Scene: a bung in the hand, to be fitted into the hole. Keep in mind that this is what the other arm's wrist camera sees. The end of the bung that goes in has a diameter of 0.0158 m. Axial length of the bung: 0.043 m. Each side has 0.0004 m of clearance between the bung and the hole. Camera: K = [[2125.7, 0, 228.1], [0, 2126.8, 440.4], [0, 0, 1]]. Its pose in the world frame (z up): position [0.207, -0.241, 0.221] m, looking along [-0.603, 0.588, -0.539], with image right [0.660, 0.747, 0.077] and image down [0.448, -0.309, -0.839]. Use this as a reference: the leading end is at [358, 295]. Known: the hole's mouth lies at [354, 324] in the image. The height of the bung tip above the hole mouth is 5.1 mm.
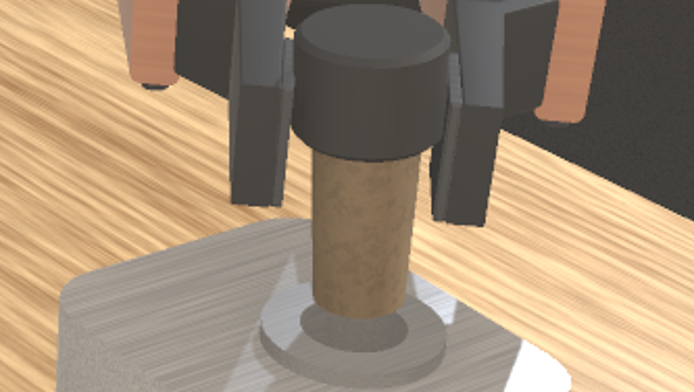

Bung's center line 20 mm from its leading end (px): [365, 176]
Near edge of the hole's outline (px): [350, 351]
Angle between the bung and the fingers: 89°
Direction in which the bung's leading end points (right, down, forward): [-0.01, 0.84, 0.55]
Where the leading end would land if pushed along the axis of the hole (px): [355, 325]
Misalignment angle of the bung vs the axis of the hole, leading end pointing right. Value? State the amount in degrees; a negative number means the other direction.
4
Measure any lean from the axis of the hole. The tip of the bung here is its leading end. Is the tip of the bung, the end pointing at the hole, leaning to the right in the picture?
Yes
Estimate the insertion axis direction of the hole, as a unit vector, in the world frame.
[0.00, 0.00, -1.00]
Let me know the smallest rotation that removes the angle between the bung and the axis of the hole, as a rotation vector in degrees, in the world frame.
[-3, 2, 0]
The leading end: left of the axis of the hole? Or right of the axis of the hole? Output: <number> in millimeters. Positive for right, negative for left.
0.2
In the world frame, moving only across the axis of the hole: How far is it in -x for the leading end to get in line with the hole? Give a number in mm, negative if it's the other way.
0.2
